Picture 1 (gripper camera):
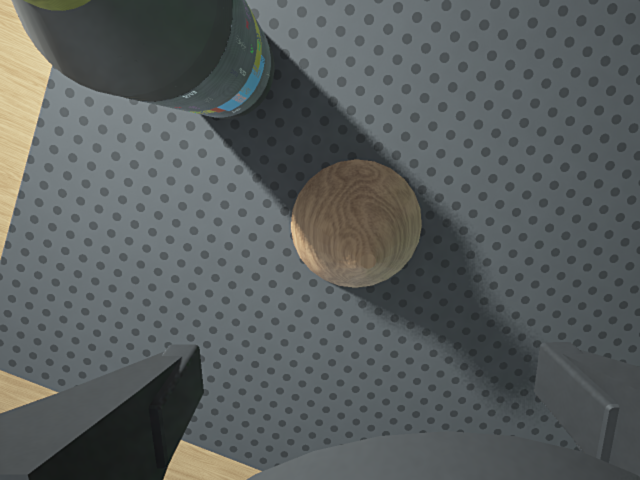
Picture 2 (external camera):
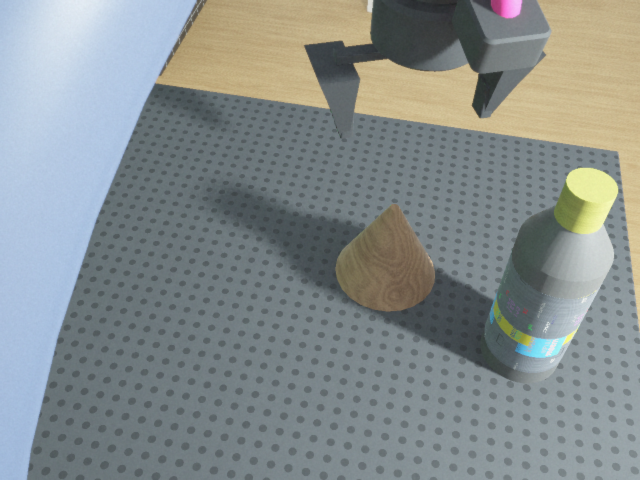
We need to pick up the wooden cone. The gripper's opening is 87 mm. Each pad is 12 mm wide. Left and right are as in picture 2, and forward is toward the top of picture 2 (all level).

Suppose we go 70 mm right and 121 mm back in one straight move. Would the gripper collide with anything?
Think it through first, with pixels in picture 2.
Path of the gripper's tip: (413, 121) to (561, 265)
Height above the table: 147 mm to 147 mm
After 79 mm, a finger hits the bottle at (580, 169).
Answer: Yes.
